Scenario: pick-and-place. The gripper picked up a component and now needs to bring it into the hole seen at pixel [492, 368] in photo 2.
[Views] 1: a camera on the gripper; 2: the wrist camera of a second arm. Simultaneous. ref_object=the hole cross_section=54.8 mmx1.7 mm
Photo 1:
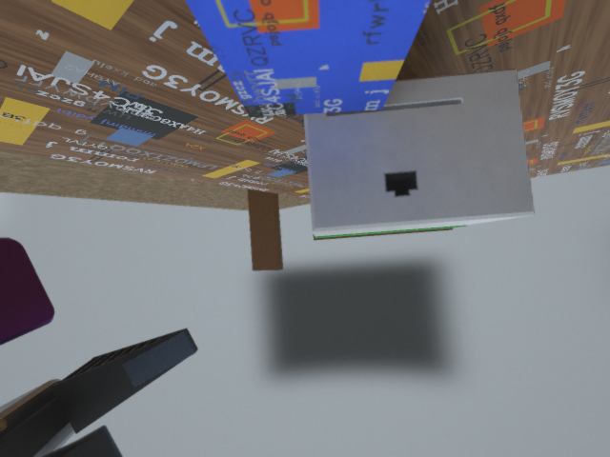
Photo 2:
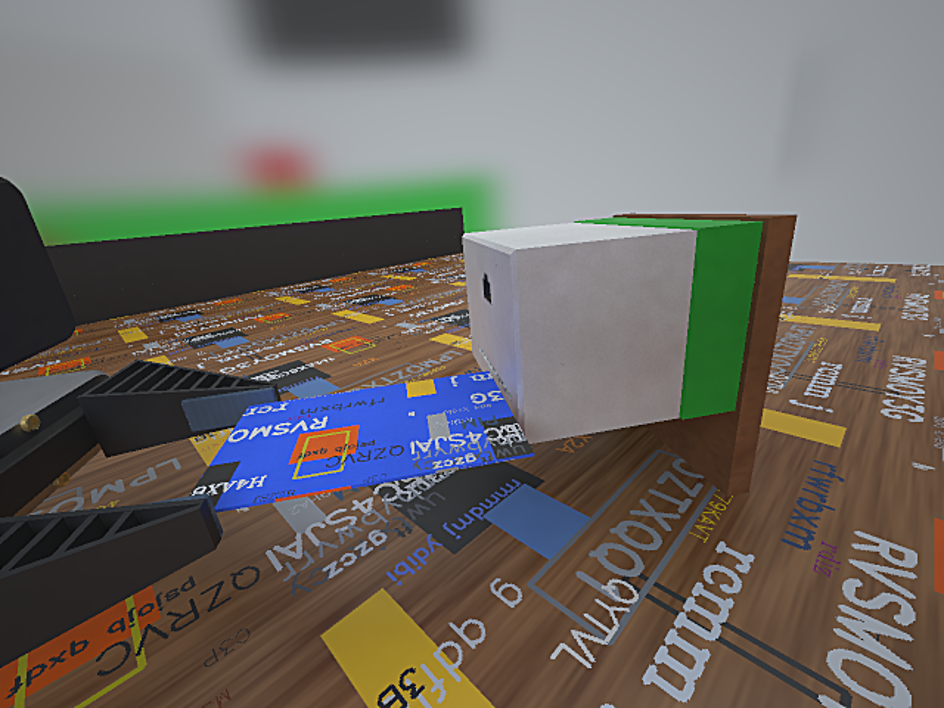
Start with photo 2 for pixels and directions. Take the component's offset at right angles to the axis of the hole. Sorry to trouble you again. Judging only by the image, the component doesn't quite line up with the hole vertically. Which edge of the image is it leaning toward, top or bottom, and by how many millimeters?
Bottom, 13 mm

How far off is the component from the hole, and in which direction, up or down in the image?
13 mm down

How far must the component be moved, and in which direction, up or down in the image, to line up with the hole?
13 mm up

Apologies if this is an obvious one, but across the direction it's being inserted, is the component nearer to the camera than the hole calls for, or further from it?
nearer

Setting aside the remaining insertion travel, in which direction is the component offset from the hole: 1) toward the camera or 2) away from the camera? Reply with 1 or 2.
1

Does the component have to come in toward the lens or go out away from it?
out
